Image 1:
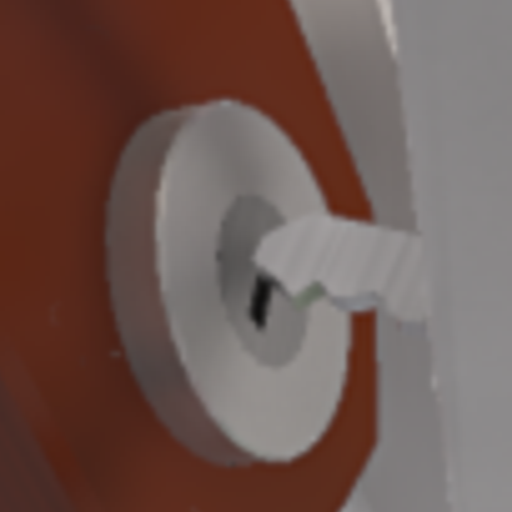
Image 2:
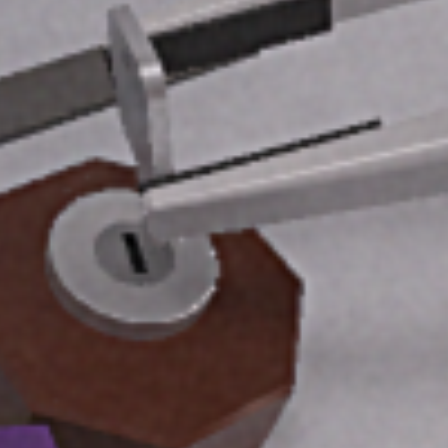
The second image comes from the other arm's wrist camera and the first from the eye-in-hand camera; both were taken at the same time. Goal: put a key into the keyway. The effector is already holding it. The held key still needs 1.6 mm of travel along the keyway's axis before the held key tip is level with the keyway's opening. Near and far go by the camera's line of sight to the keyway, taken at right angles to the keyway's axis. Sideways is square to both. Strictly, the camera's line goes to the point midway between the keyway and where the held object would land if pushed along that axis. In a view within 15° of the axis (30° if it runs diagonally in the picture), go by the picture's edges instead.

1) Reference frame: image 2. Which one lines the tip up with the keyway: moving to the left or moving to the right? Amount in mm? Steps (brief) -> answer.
Tip at (154, 246), keyway at (134, 253)
Gap along the axis ≈ 1.6 mm
Pushed straight in, it lands at (152, 252)
Its miss has a component of 16.2 px to the right
Scale that way ≈ 5.69 px/mm
Offset = 16.2 / 5.69 = 2.8 mm
Answer: Left, 2.8 mm

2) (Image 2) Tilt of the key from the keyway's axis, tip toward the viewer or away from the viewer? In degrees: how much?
Toward, 4 degrees

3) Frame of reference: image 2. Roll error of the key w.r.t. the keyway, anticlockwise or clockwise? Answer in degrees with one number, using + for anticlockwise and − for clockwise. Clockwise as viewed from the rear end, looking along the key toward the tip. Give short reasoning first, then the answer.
Across its tip, its midline runs from (148, 247) to (160, 244)
Matched to the keyway, that would run from (148, 247) to (160, 244)
So it's rolled about 0°
Answer: 0

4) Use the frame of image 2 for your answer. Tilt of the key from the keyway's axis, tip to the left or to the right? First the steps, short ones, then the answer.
Tip at (154, 246)
30 mm back along its center line: (140, 103)
If it were straight, that would be at (198, 124)
The difference has a component of 61.3 px to the left
At about 6.17 px/mm, that's 61.3 / 6.17 = 9.9 mm
Its rear end leans asin(9.9 / 30) = 19° that way, so its tip points to the right
Answer: Right
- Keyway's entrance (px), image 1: (264, 281)
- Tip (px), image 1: (262, 255)
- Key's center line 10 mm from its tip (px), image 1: (373, 279)
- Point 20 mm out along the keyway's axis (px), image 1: (481, 247)
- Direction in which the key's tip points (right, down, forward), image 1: [-0.95, -0.23, 0.23]
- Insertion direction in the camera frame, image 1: [-0.93, 0.09, 0.34]
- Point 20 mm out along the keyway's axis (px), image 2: (162, 174)
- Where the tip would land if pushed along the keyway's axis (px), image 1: (245, 257)
